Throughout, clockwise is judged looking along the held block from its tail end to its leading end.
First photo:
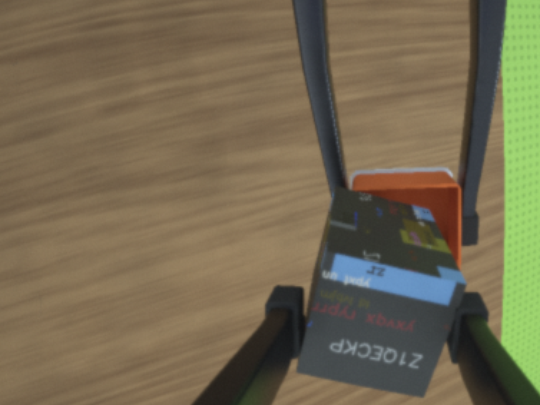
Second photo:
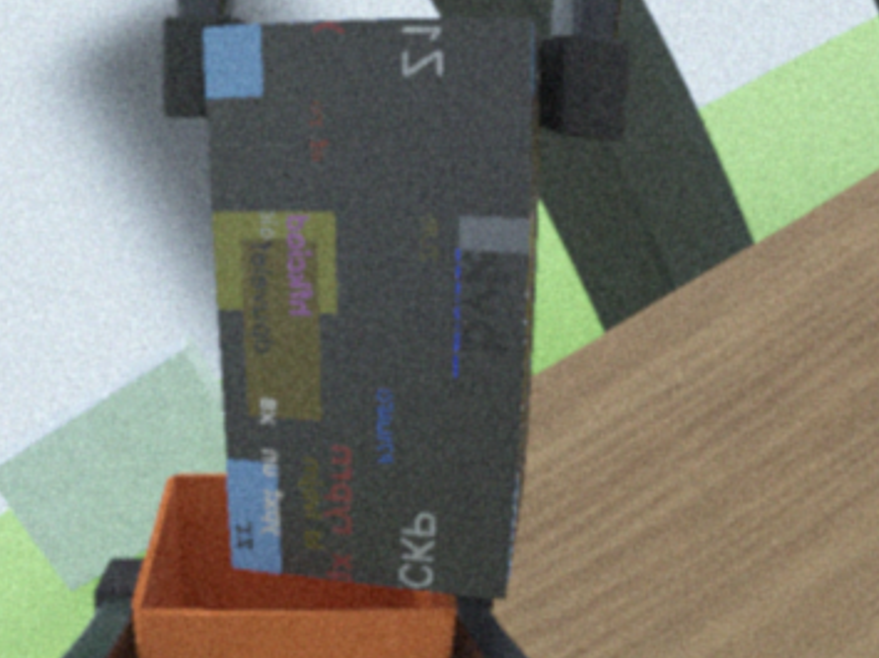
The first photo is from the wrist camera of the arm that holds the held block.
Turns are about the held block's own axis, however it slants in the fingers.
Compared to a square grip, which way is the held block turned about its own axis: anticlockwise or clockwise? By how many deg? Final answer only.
Clockwise, 13 degrees
